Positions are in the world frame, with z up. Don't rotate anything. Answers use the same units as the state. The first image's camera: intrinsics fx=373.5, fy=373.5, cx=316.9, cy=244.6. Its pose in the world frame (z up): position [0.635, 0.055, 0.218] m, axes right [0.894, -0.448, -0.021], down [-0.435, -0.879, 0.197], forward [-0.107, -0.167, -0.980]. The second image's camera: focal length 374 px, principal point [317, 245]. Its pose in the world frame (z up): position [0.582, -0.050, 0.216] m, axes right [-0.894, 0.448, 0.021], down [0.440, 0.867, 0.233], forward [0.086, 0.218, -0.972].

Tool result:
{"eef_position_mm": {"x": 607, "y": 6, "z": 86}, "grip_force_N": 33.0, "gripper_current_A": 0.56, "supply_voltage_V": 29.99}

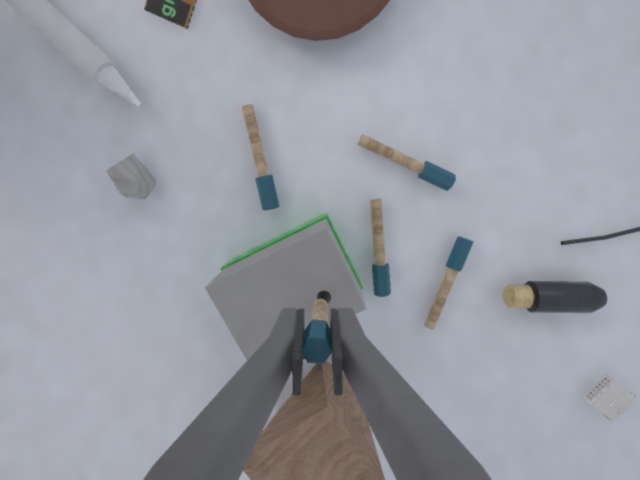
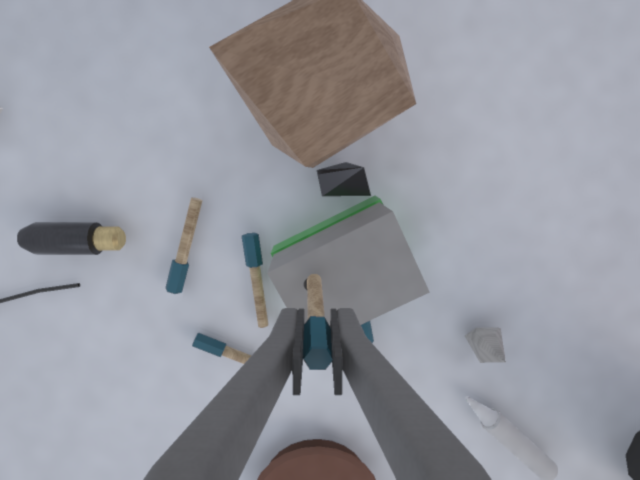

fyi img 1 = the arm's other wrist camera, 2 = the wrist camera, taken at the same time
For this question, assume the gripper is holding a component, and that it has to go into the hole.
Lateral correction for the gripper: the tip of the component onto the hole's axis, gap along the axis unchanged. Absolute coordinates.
{"x": 610, "y": 8, "z": 86}

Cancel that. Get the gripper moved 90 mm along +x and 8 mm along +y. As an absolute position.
{"x": 697, "y": 14, "z": 86}
